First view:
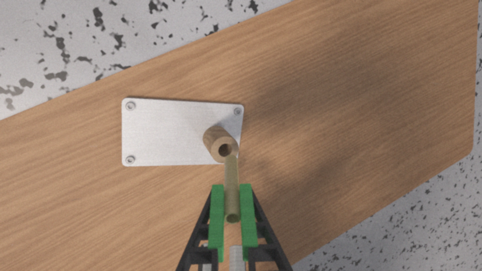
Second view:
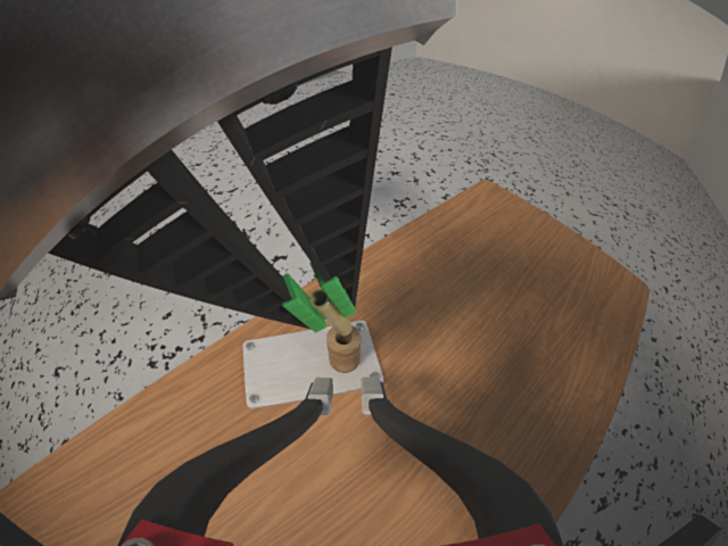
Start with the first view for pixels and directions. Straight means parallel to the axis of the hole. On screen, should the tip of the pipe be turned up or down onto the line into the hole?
down
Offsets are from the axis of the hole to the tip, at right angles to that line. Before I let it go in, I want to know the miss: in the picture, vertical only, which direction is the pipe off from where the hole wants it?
Down
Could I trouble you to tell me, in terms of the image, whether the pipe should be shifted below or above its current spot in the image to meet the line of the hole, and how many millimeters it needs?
Above, 1.9 mm
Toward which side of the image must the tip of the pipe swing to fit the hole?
Left
